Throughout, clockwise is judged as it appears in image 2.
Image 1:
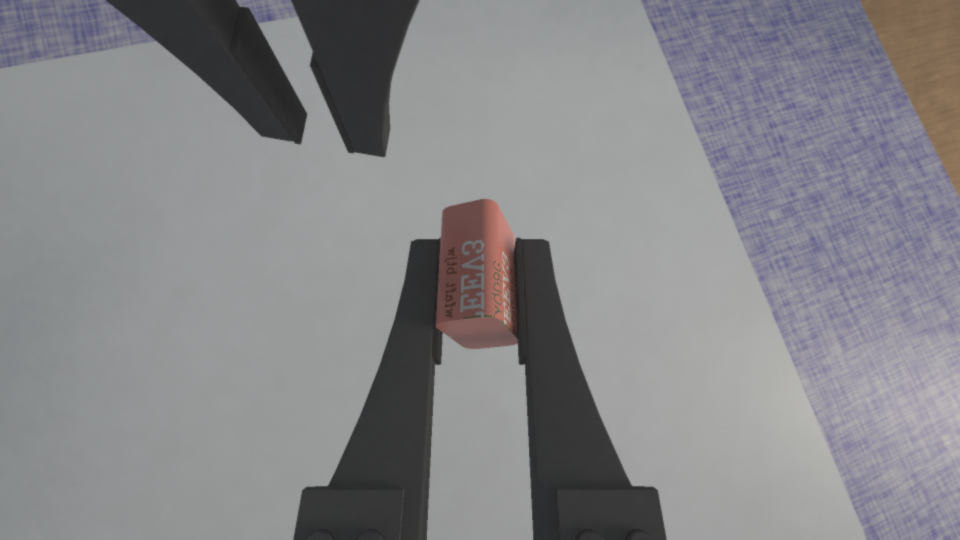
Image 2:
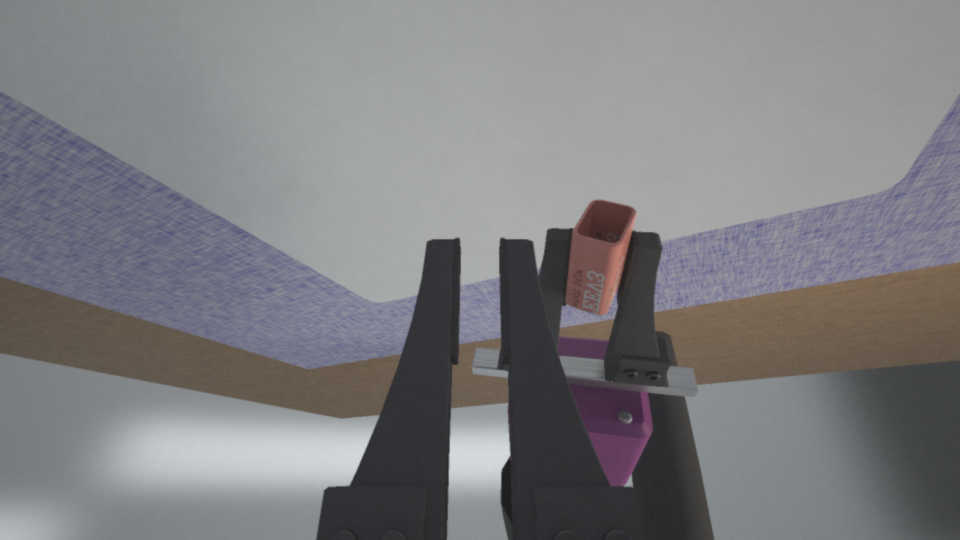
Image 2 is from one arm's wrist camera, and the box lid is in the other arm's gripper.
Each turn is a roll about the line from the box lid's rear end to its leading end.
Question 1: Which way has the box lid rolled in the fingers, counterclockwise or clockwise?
Clockwise
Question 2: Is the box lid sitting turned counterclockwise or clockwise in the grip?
Clockwise
